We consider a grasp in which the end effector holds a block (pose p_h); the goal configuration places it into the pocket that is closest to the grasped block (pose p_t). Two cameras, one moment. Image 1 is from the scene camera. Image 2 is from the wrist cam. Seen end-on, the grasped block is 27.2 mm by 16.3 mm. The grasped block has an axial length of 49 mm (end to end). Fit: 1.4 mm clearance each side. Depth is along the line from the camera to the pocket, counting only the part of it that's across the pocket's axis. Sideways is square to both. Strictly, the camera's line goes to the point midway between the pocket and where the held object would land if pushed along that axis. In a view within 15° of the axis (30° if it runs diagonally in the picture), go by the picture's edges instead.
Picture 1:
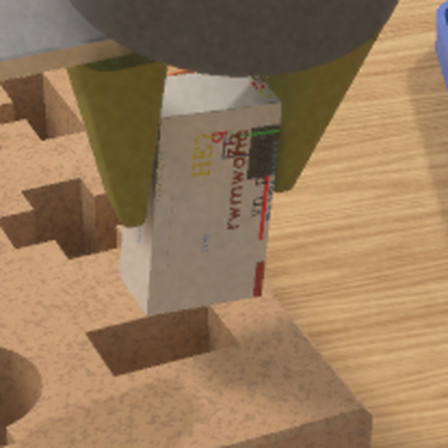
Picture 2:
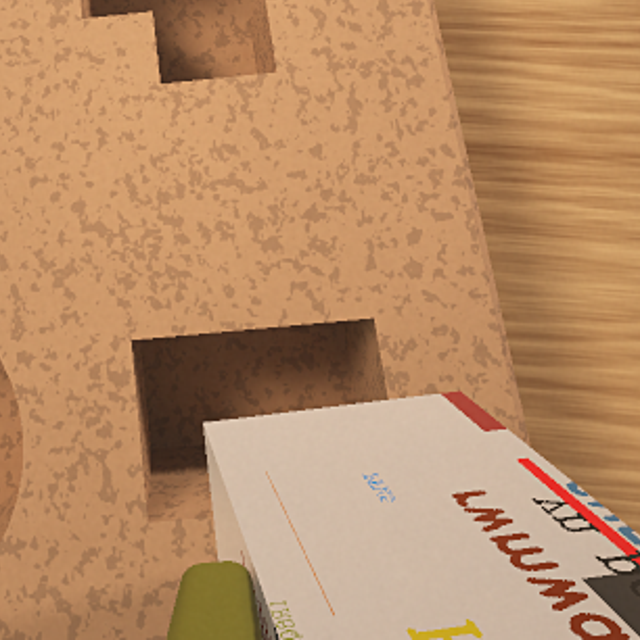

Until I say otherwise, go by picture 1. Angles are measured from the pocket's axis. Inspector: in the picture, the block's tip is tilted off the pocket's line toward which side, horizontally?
Left
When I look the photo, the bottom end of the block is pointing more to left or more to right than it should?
left
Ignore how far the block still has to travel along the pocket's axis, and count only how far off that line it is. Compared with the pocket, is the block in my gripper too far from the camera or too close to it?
It's too close to the camera.
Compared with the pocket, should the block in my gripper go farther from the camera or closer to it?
It should go farther from the camera.
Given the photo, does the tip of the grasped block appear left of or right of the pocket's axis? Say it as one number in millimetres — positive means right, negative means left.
+6.8
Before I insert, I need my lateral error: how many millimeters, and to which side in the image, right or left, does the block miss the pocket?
6.8 mm, right
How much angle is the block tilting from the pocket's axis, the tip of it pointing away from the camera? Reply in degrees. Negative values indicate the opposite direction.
+0.9
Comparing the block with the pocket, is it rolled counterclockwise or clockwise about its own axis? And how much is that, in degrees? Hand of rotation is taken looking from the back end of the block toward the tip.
0.0 degrees
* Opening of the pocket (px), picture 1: [161, 338]
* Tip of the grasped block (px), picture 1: [190, 286]
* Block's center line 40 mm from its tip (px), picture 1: [204, 129]
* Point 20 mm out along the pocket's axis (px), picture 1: [158, 262]
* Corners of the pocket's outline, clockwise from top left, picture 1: [84, 332], [207, 301], [240, 344], [114, 377]
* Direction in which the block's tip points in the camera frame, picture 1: [-0.10, 0.84, 0.54]
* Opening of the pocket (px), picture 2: [263, 417]
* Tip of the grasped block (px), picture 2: [345, 496]
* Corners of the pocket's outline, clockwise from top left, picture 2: [131, 340], [374, 318], [406, 501], [147, 522]
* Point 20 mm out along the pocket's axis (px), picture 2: [289, 493]
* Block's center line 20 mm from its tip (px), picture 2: [429, 628]
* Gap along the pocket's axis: 13.9 mm
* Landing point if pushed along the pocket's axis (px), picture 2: [319, 443]
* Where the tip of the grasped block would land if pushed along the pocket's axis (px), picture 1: [192, 338]
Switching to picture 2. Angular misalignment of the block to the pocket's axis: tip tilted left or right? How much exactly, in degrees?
Left, 4.1 degrees
